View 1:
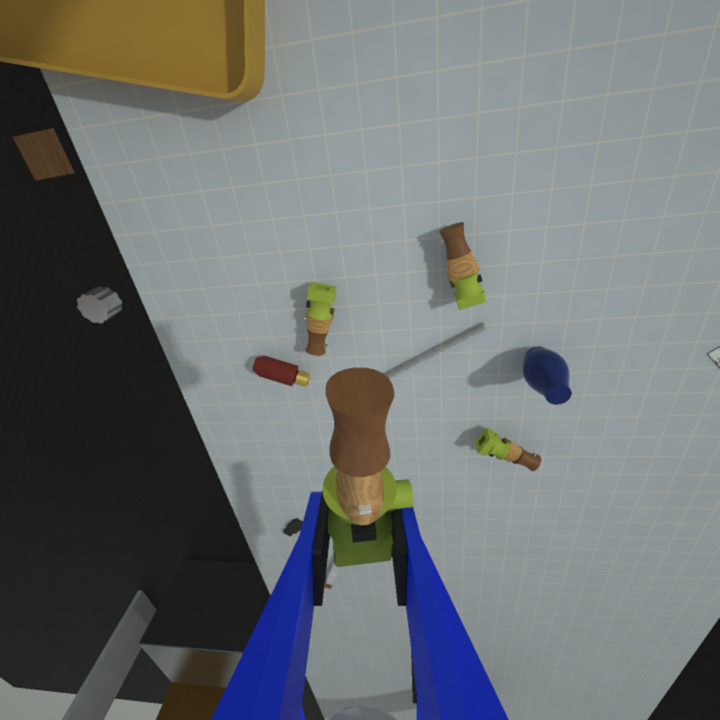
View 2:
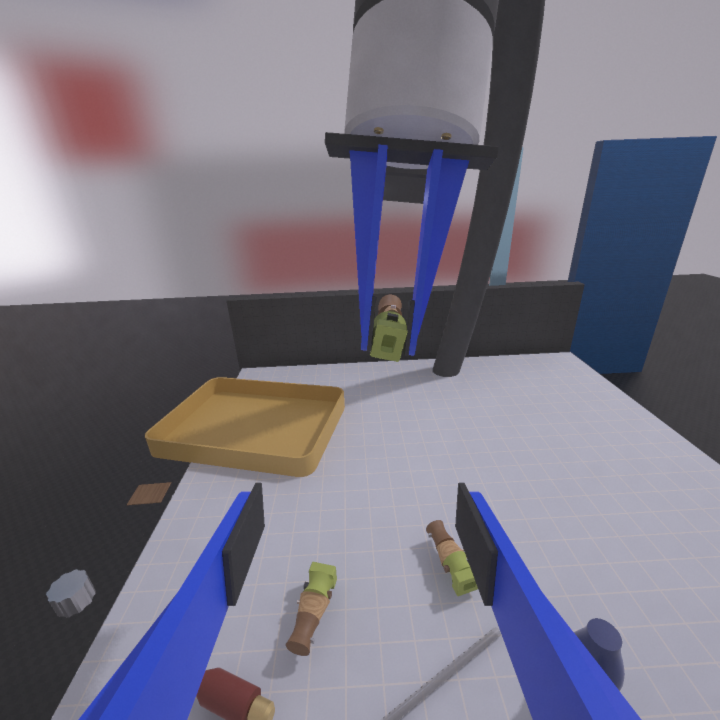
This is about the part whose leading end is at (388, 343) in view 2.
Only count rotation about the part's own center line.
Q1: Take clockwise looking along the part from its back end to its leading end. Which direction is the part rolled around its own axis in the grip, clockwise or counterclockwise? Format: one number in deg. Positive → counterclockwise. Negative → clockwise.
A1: 7
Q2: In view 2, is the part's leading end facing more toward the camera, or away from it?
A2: toward
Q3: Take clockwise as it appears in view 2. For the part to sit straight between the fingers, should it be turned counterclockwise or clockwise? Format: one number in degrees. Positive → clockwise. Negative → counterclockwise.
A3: -7
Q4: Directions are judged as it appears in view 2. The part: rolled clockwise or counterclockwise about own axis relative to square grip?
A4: clockwise
